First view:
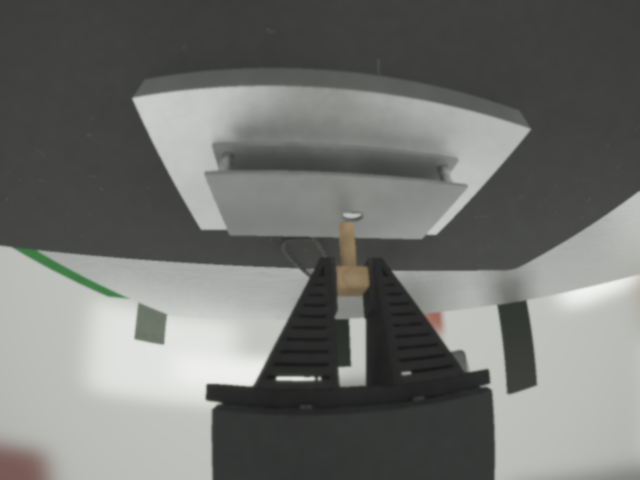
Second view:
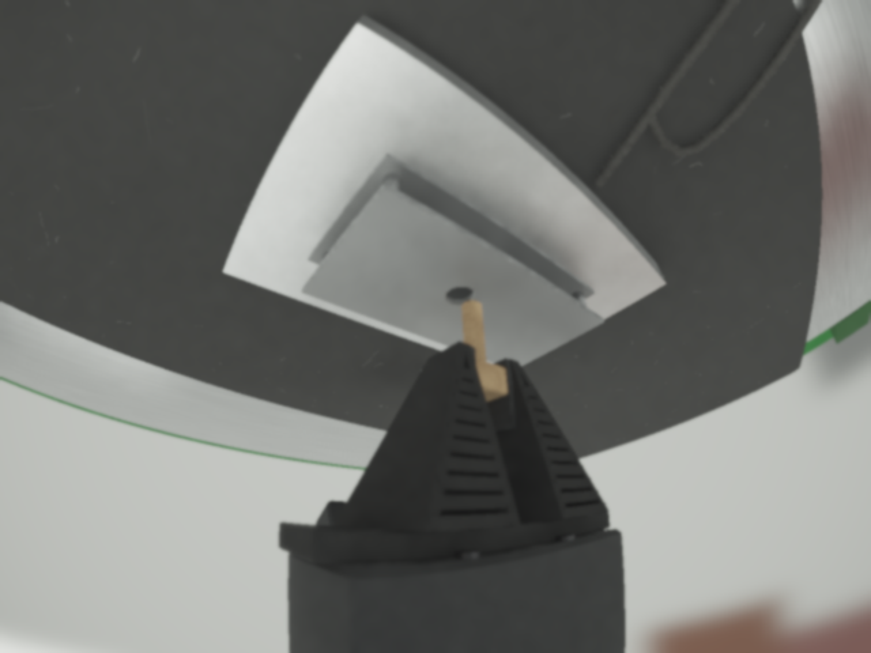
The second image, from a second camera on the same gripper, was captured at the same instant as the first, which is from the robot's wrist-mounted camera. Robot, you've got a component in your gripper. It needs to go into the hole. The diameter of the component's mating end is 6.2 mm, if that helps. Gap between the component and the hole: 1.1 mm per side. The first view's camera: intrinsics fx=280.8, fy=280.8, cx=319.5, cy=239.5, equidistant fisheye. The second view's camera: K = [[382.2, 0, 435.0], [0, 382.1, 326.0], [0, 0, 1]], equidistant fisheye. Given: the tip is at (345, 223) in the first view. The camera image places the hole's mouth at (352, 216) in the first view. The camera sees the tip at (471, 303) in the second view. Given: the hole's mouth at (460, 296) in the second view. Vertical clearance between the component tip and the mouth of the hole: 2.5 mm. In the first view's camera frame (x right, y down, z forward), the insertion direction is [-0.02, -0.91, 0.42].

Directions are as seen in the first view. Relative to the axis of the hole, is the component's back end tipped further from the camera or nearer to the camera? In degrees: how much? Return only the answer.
4 degrees nearer
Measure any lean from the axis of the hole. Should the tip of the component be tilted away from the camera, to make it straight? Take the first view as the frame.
No
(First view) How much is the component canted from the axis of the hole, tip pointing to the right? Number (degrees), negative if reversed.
0
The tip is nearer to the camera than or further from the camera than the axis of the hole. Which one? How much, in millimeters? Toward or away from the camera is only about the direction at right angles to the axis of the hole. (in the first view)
1.0 mm further
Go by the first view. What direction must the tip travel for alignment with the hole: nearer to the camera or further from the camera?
Nearer
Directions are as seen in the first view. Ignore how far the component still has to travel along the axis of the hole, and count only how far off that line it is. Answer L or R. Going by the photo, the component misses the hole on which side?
L
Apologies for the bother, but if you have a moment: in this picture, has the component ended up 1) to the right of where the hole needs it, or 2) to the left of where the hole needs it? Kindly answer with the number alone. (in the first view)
2
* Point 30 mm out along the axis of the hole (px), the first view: (358, 286)
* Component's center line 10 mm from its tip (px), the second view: (473, 332)
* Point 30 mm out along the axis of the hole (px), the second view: (469, 385)
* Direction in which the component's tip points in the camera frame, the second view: [-0.02, -0.87, 0.48]
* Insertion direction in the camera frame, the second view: [-0.05, -0.84, 0.54]
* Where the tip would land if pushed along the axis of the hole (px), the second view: (470, 296)
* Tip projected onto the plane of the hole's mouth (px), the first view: (345, 218)
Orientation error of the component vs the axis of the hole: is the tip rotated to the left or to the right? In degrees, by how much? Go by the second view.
2 degrees right
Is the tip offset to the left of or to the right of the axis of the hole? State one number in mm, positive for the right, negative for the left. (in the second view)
3.2
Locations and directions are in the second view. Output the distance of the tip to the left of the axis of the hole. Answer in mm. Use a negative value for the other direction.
-3.2
